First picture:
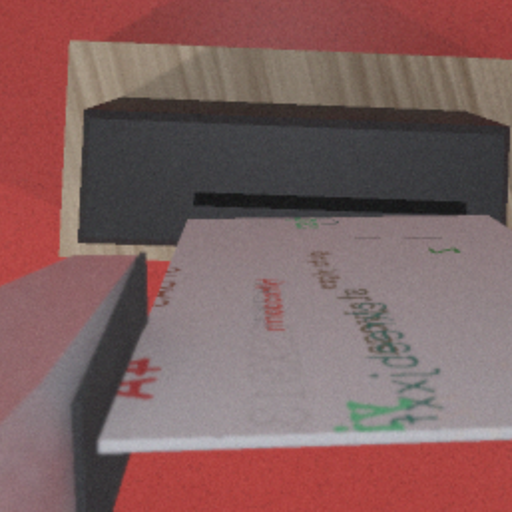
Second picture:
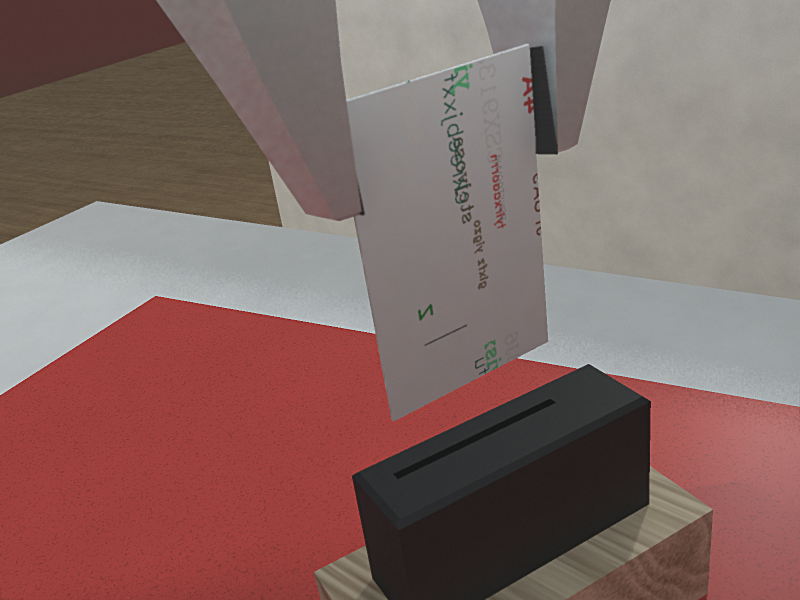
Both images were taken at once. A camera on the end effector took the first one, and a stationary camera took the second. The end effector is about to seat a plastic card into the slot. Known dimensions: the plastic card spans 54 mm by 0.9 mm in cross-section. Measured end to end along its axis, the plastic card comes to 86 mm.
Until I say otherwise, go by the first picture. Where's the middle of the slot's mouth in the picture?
x=331, y=203

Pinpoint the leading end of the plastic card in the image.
x=339, y=219

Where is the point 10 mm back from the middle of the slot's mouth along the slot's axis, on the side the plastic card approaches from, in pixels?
x=334, y=213

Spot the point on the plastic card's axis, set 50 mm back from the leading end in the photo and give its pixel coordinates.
x=385, y=298

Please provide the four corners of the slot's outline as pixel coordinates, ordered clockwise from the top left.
x=194, y=191, x=467, y=201, x=466, y=215, x=193, y=205

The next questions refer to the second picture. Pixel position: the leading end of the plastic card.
x=473, y=379

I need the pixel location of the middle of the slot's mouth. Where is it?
x=477, y=436

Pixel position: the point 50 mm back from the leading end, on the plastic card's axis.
x=454, y=216

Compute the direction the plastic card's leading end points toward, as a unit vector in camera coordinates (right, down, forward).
[0.14, 0.86, 0.49]

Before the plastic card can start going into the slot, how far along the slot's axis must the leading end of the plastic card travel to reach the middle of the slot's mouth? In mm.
20.7 mm

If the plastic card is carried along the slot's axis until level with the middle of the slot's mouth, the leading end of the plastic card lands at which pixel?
x=480, y=438

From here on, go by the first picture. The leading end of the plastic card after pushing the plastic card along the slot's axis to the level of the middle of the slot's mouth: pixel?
x=331, y=198

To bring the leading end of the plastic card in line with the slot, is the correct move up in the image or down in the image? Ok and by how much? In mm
down, 1.2 mm

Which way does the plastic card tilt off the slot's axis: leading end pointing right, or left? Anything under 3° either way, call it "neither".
neither

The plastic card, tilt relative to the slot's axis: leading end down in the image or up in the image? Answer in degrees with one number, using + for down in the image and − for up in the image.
+1

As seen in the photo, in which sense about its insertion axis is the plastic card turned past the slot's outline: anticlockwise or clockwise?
anticlockwise

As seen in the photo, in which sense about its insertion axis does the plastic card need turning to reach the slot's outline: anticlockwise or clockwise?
clockwise

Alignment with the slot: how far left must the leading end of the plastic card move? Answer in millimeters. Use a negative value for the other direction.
+0.1

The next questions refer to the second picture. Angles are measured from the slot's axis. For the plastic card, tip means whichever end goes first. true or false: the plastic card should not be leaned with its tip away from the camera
true

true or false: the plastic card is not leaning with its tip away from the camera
false
